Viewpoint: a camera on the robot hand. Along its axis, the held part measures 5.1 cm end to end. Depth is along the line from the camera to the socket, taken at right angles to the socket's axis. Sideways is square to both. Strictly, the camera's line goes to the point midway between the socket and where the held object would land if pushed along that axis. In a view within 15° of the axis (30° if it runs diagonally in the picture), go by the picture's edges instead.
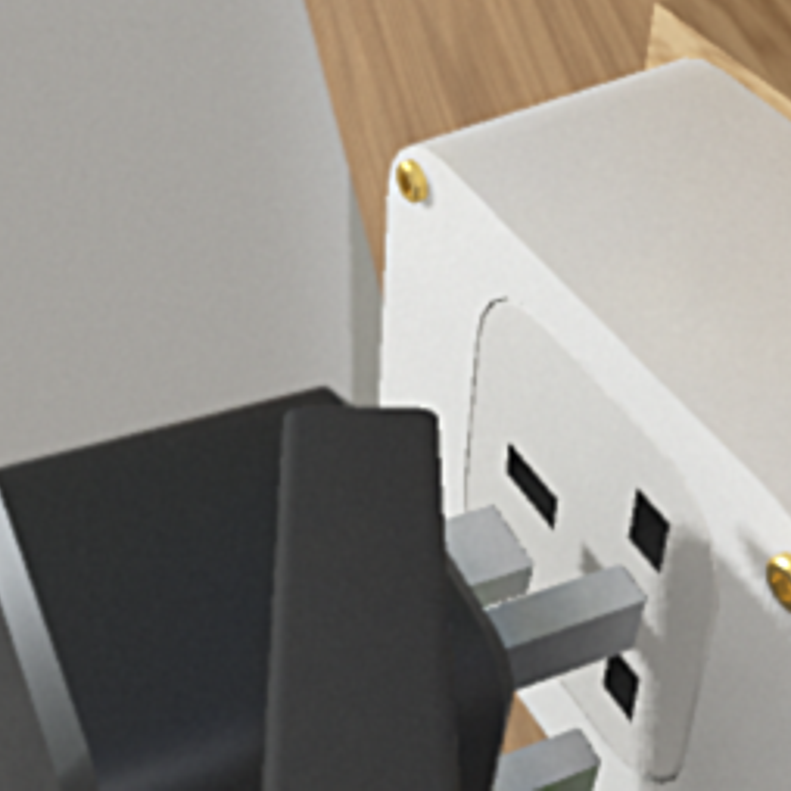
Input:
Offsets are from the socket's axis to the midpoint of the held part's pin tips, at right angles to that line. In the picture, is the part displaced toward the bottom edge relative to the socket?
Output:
Yes
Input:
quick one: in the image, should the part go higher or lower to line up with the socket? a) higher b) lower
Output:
a
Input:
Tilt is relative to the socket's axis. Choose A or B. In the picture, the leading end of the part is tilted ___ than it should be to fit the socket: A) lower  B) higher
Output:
A
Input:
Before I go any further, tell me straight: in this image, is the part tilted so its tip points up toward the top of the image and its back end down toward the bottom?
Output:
No
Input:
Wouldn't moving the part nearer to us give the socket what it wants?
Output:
No
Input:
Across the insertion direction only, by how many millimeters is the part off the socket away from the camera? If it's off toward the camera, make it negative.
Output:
-3.2 mm
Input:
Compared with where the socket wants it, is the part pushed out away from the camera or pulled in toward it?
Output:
Pulled in
